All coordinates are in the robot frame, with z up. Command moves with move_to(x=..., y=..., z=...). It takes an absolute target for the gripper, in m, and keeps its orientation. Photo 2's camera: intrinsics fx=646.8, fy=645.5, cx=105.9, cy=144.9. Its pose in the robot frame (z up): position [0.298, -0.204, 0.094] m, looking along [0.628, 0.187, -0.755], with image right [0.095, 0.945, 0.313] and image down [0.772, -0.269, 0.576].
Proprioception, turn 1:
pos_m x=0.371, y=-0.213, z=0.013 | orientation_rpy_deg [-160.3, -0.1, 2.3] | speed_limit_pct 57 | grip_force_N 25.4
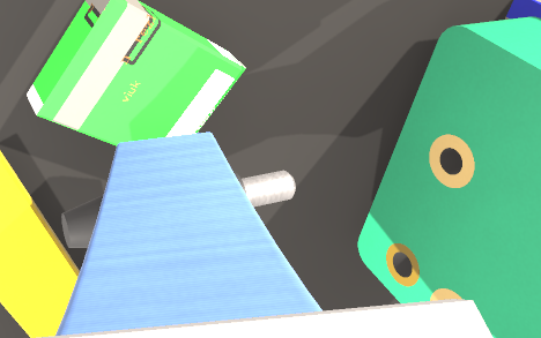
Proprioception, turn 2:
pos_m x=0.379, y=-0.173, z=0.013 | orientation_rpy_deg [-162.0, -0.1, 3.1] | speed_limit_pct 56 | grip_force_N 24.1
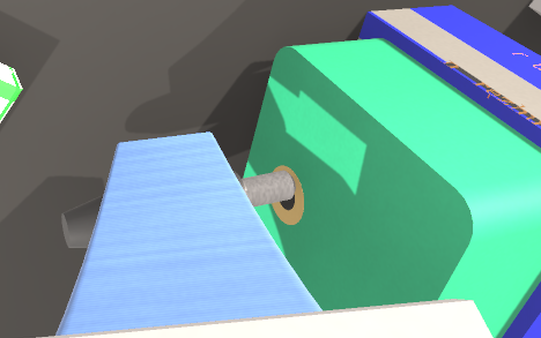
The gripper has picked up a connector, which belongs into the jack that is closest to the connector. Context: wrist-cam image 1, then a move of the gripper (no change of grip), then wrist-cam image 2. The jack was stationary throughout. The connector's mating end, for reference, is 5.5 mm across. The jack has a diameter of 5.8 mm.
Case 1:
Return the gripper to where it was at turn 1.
move_to(x=0.371, y=-0.213, z=0.013)
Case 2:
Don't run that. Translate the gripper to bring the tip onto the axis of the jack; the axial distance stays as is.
move_to(x=0.383, y=-0.174, z=0.012)
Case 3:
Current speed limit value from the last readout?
56%
